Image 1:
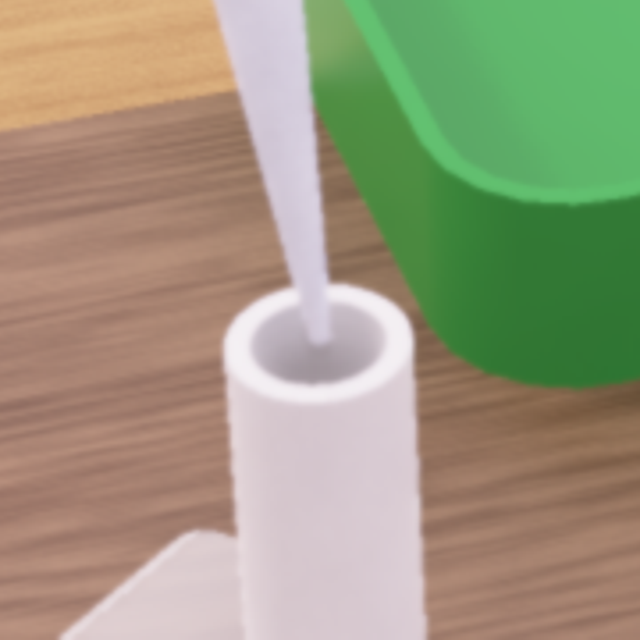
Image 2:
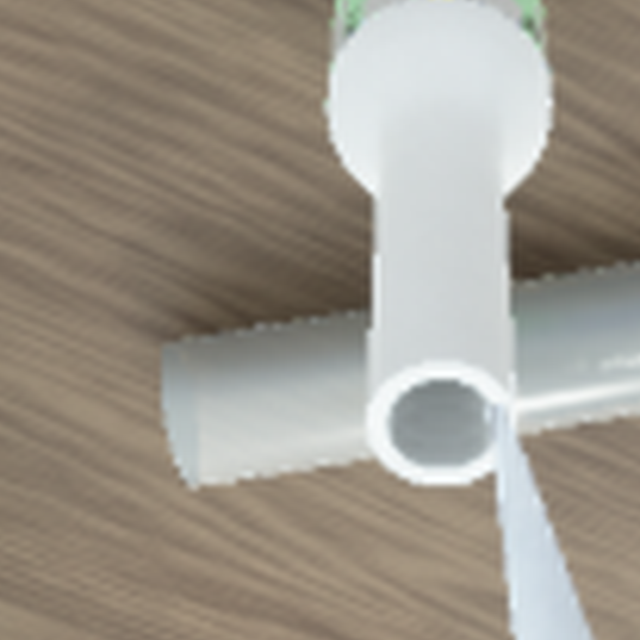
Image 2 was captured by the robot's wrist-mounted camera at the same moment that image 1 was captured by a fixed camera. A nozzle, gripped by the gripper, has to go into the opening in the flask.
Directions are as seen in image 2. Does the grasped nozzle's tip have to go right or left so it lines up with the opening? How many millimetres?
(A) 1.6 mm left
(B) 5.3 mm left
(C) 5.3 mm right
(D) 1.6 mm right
B
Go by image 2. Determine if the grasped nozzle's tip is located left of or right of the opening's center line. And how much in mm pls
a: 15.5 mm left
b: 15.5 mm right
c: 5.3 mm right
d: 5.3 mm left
c
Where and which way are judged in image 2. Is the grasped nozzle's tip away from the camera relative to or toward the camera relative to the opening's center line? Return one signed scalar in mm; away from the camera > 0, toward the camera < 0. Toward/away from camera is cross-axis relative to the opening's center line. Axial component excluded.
-6.8
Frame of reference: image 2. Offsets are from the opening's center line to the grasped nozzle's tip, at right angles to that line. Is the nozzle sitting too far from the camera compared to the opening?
No
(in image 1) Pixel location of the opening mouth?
[318, 342]
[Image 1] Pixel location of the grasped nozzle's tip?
[320, 336]
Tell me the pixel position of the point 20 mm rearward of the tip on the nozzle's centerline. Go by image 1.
[284, 140]
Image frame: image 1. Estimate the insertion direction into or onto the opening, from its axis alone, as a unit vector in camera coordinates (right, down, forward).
[-0.04, 0.84, 0.54]
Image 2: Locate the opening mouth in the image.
[442, 425]
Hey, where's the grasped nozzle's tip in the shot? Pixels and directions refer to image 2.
[497, 410]
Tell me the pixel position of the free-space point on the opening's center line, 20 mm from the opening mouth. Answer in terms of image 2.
[443, 551]
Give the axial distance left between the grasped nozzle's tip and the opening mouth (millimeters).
7.5 mm
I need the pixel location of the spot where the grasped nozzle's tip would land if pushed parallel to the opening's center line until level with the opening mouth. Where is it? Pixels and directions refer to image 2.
[495, 365]
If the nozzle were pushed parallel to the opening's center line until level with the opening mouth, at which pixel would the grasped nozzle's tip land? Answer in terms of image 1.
[324, 412]
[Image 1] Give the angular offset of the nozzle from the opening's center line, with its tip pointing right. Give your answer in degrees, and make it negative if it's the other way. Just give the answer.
5
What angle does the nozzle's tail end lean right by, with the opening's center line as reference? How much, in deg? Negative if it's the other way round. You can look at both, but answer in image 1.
-5
